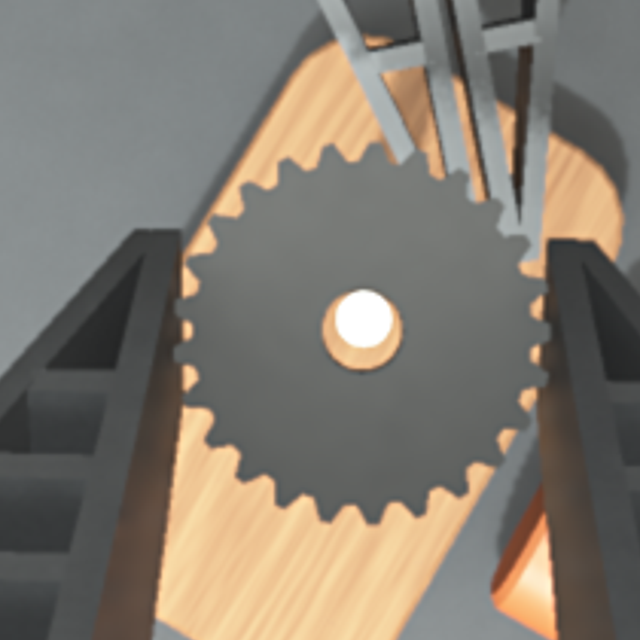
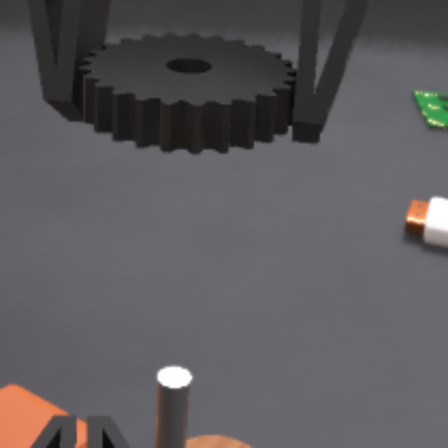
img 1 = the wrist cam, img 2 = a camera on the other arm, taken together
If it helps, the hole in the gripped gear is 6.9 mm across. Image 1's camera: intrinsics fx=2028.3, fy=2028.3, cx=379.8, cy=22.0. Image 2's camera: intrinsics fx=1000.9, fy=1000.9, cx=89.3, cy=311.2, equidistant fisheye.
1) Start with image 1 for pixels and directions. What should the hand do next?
It's lined up and straight, so push it straight on.

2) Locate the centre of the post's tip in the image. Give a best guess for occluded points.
(363, 319)

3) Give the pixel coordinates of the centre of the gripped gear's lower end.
(362, 329)

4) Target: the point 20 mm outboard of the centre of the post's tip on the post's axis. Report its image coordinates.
(363, 322)

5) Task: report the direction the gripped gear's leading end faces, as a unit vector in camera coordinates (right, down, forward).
[-0.01, 0.13, 0.99]

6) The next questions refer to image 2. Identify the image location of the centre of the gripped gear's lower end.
(187, 110)

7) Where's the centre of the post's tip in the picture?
(174, 377)

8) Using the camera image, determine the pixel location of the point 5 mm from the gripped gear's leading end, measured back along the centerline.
(188, 79)

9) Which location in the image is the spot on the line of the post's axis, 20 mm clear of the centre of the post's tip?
(179, 280)

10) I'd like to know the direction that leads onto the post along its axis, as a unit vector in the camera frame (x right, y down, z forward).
[0.01, 0.83, 0.55]

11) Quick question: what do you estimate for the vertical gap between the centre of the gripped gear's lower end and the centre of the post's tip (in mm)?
50.0

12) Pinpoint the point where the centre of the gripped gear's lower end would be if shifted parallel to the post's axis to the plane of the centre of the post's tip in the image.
(175, 376)

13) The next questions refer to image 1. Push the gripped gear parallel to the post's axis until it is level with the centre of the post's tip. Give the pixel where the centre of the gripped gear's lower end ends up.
(362, 319)
